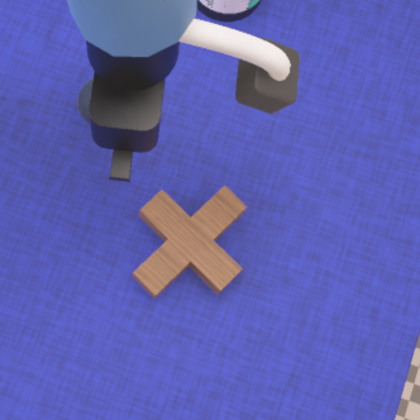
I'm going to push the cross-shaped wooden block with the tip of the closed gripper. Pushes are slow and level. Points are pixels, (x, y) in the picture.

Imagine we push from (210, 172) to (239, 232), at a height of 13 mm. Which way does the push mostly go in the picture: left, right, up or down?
down

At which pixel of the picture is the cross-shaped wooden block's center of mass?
(189, 242)

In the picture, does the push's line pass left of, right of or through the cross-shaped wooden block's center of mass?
Right of it

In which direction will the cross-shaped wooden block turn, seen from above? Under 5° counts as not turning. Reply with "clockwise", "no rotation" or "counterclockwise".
clockwise
